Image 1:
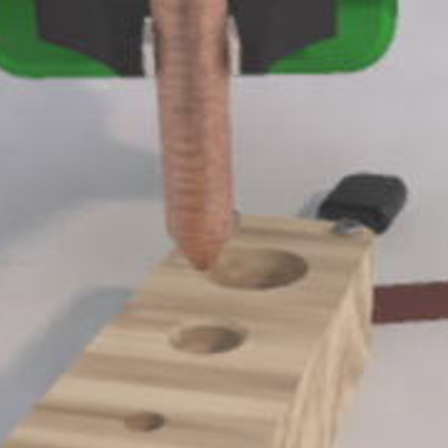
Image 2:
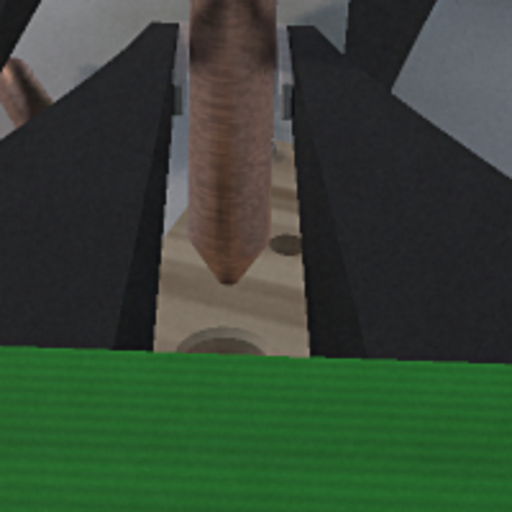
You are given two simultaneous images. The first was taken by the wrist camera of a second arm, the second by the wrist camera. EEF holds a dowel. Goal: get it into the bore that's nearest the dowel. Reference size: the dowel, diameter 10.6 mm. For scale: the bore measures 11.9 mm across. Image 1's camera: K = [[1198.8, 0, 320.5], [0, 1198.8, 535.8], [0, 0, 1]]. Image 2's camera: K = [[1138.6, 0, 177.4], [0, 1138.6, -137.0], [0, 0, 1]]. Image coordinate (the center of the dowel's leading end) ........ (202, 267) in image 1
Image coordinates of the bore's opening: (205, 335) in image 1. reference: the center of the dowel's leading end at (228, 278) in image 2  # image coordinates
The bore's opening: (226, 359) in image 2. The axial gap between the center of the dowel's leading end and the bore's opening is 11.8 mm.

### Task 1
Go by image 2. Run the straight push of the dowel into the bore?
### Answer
Yes. It's lined up and straight, so guide it straight in.
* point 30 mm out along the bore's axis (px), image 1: (196, 150)
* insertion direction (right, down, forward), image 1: [-0.01, 0.82, 0.57]
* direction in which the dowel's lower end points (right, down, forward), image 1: [-0.01, 0.82, 0.57]
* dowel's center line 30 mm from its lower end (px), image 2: (232, 62)
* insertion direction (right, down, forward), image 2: [-0.01, 0.97, 0.23]
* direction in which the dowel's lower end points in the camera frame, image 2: [-0.01, 0.97, 0.23]
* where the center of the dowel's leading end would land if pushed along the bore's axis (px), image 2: (226, 358)
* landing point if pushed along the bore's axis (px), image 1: (205, 336)
